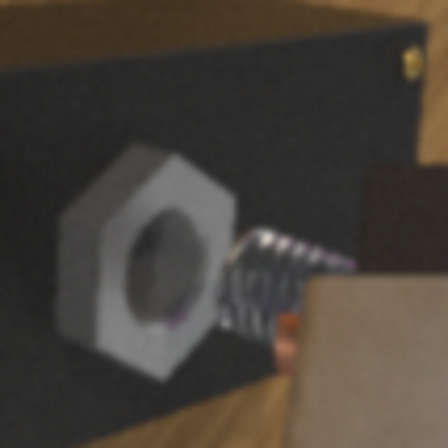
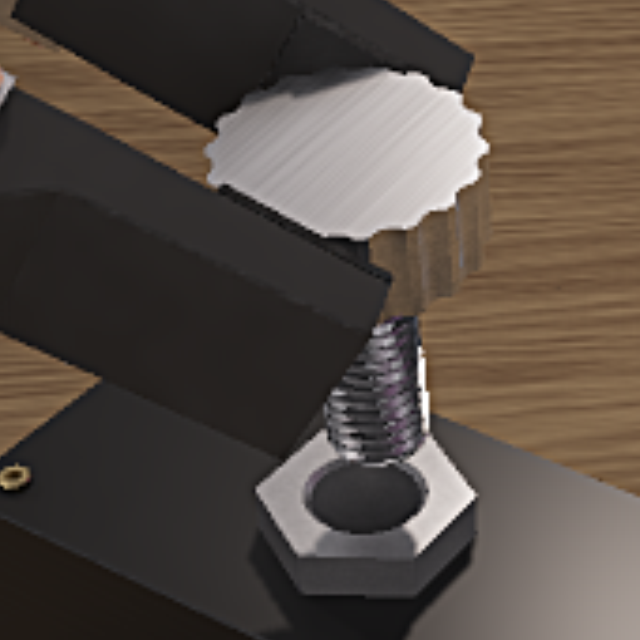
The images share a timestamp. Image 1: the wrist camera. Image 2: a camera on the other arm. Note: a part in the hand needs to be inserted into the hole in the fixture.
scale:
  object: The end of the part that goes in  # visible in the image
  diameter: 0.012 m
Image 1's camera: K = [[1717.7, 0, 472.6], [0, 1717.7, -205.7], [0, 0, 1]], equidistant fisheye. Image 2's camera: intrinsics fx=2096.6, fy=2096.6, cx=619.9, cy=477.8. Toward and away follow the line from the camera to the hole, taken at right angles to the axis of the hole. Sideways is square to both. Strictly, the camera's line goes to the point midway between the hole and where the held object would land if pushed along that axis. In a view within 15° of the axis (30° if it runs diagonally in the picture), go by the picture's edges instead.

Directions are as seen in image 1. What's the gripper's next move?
Swing the part's rear end 5° up in the image and 4° toward the camera, pivoting on its tip. Shift the part 1 mm down in the image and 1 mm toward the camera. Then push it straight in.
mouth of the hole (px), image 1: [168, 269]
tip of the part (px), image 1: [245, 278]
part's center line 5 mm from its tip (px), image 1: [283, 292]
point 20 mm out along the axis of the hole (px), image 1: [315, 311]
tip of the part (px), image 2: [378, 432]
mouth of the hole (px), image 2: [365, 492]
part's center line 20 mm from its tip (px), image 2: [364, 305]
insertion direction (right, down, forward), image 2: [-0.03, 0.76, 0.65]
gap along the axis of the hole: 9 mm
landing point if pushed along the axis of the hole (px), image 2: [382, 493]
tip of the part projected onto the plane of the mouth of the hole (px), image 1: [179, 259]
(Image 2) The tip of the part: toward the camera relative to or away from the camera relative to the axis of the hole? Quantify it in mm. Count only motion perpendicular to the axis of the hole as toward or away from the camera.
0 mm
